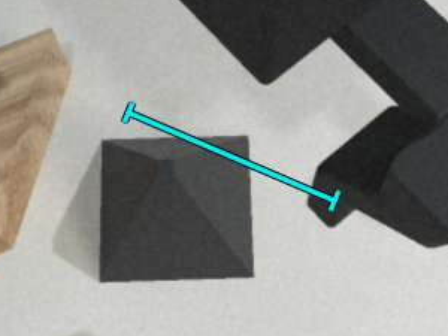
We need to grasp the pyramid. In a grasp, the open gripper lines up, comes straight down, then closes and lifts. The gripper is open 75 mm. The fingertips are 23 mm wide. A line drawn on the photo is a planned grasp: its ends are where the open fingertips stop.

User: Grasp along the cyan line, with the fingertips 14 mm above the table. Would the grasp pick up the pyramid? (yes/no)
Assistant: no
